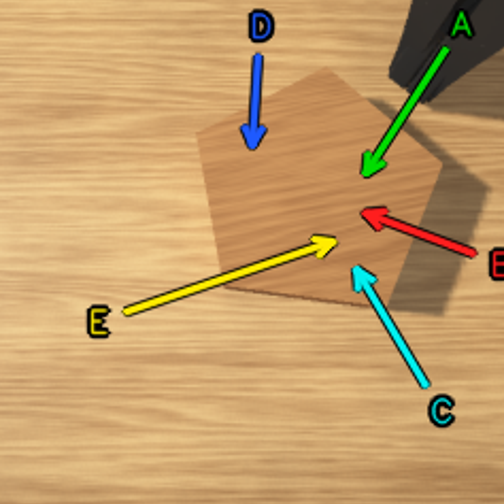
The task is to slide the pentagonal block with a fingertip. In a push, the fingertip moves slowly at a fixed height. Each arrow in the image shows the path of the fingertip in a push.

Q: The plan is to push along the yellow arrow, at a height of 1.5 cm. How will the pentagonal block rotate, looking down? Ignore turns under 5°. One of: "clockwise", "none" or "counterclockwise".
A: counterclockwise
